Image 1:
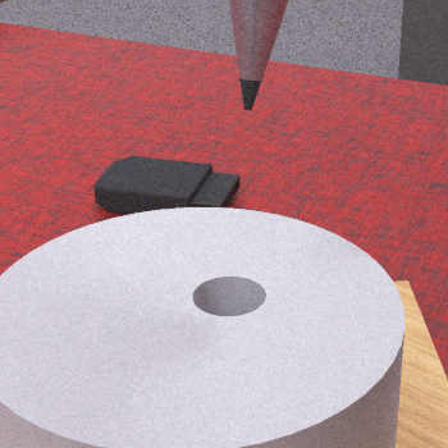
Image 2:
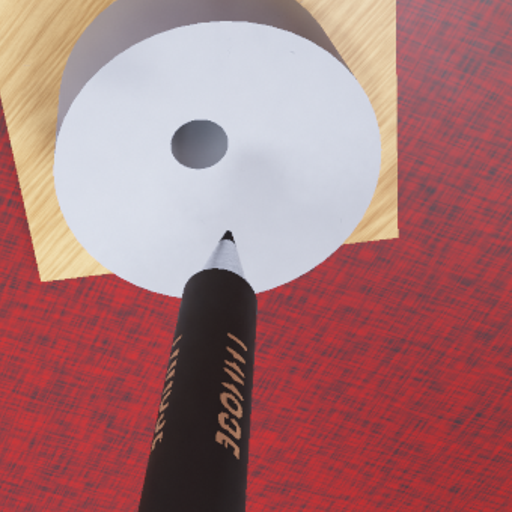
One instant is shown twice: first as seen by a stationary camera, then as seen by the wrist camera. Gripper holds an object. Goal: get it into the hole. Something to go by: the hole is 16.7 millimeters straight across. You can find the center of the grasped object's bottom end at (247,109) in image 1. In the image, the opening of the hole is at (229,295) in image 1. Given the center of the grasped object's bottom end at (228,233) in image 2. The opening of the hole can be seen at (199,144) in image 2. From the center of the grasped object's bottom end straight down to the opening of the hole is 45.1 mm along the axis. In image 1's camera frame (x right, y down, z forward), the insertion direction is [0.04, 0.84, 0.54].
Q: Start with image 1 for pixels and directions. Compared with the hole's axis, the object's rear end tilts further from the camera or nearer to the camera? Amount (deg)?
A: Further, 13°

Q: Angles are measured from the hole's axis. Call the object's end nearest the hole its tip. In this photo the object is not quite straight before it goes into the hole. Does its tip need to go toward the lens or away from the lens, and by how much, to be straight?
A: Away from the lens, 13°

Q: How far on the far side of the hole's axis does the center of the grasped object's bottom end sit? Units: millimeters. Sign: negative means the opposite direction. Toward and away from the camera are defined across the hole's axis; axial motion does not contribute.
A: -1.2

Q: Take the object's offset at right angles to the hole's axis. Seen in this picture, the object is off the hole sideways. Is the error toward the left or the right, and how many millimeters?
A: Toward the right, 5.0 mm

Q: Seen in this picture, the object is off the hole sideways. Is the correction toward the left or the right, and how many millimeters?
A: Toward the left, 5.0 mm
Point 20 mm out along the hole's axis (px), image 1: (226,217)
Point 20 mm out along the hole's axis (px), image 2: (209,186)
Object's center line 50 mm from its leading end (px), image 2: (206,396)
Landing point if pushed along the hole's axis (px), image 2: (202,129)
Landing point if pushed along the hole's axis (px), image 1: (251,298)

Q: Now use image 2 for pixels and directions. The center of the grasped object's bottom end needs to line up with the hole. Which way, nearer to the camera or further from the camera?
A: Further

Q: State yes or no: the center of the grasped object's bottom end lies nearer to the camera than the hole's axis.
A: Yes
